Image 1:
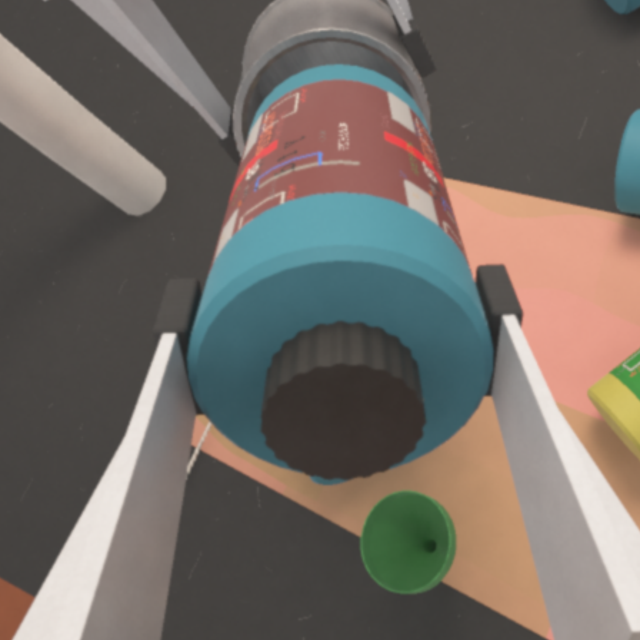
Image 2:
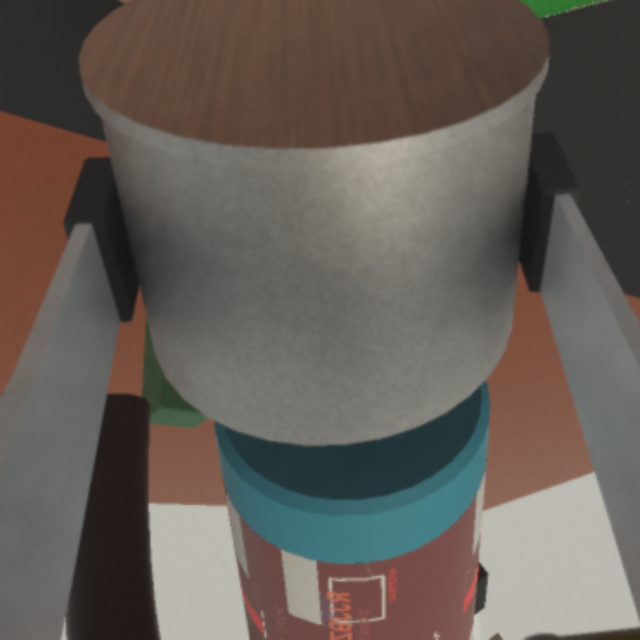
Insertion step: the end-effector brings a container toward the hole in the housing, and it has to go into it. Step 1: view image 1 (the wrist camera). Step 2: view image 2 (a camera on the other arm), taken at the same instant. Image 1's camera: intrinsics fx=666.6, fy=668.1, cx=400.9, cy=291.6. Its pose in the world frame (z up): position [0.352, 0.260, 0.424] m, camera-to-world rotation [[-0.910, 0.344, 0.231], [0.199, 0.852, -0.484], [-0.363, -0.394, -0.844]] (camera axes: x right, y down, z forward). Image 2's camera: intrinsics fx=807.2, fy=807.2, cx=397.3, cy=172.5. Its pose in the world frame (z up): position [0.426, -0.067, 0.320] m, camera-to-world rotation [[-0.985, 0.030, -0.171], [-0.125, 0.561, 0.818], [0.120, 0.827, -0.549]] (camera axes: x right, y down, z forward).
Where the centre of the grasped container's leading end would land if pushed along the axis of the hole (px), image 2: (348, 303)
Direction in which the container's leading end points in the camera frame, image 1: [-0.08, -0.57, 0.82]
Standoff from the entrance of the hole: 25.6 mm
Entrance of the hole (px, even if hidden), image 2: (334, 300)
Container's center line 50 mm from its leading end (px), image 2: (358, 533)
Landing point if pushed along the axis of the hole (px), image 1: (339, 124)
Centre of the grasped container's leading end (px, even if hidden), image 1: (341, 155)

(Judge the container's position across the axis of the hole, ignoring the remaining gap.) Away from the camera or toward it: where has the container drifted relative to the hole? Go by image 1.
Toward it

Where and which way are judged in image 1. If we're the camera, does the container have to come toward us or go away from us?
away from us
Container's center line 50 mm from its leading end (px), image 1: (341, 228)
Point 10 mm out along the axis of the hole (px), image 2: (336, 336)

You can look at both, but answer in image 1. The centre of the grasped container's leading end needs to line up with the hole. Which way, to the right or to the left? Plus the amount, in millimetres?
Left, 2.0 mm

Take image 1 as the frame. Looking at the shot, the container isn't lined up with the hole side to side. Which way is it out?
Right
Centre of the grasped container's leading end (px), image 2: (352, 390)
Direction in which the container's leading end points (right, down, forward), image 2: [0.00, -0.86, -0.51]
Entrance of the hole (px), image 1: (333, 130)

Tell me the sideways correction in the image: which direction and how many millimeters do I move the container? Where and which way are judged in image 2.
Left, 2.9 mm
